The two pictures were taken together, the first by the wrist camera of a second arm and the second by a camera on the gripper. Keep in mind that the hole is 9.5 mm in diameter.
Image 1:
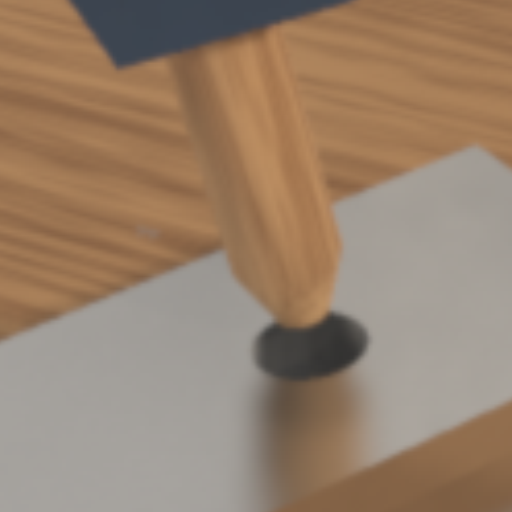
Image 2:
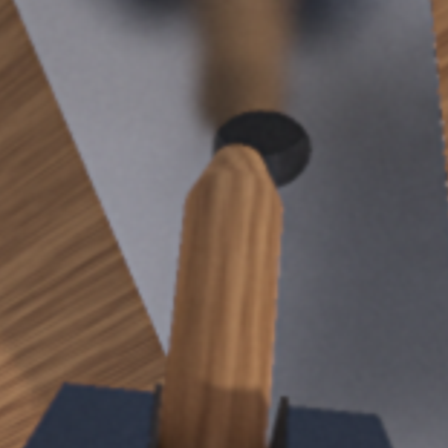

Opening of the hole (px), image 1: (309,345)
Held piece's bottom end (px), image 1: (302,310)
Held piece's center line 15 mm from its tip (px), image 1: (256,156)
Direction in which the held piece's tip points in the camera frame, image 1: [0.16, 0.80, 0.59]
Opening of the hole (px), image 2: (260,151)
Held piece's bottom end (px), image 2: (237,163)
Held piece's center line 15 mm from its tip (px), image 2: (225,293)
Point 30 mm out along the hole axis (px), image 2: (252,402)
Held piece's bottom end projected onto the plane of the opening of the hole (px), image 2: (238,148)
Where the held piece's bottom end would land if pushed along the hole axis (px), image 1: (305,330)
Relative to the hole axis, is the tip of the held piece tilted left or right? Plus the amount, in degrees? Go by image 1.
6° right
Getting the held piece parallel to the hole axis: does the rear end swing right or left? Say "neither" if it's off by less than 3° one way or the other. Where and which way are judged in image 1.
Right
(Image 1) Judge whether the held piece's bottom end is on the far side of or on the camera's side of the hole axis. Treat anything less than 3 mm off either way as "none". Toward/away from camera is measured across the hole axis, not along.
none
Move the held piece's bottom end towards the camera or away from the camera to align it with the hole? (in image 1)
Towards
